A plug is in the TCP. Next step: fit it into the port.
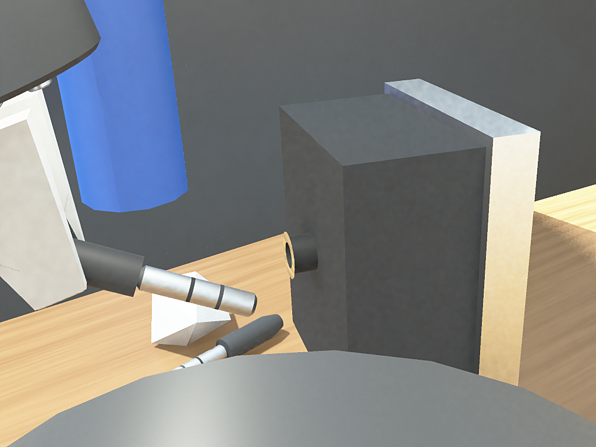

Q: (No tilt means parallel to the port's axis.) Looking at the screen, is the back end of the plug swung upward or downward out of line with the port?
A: upward
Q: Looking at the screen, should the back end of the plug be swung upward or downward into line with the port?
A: downward
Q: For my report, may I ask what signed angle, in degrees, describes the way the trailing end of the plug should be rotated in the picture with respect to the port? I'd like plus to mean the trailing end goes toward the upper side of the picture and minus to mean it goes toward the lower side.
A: -23.5°
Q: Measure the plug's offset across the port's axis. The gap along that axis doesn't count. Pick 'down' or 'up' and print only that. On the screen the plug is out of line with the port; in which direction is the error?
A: down
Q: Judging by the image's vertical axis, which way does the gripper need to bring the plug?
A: Up
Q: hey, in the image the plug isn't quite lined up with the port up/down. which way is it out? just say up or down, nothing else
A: down
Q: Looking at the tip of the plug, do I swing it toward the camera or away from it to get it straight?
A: Toward
